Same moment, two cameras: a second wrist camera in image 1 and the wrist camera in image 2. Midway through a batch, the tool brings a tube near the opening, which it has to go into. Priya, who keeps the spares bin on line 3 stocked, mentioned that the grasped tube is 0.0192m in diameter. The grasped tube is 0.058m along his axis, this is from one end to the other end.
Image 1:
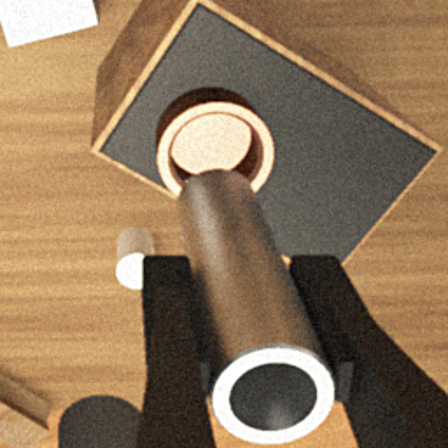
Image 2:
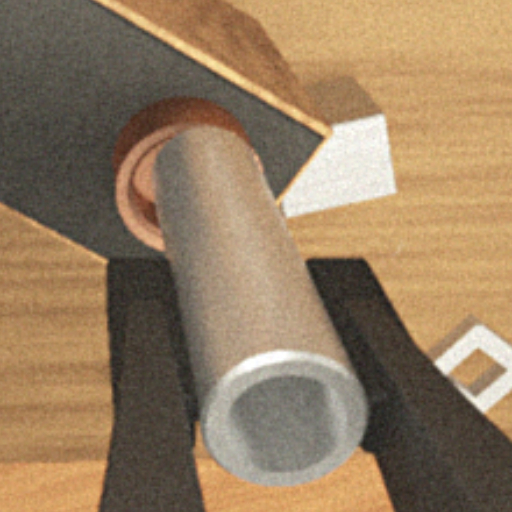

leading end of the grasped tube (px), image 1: (216, 204)
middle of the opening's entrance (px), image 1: (215, 156)
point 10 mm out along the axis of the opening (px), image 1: (222, 175)
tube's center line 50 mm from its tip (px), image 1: (261, 358)
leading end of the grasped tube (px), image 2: (204, 175)
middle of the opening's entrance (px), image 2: (190, 190)
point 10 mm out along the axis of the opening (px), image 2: (197, 218)
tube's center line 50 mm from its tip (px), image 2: (268, 373)
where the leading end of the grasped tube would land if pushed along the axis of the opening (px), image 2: (196, 152)
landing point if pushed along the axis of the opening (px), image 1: (210, 185)

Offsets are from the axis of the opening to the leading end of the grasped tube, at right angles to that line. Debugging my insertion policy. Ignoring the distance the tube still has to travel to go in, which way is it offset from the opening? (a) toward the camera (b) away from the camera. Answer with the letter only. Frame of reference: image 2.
a

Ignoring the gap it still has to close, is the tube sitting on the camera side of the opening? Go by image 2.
Yes

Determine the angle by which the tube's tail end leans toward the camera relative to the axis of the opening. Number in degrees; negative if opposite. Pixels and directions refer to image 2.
0

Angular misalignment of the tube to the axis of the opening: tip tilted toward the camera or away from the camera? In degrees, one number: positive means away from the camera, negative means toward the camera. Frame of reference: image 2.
0

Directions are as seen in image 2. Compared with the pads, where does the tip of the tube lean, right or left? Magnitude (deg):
0°
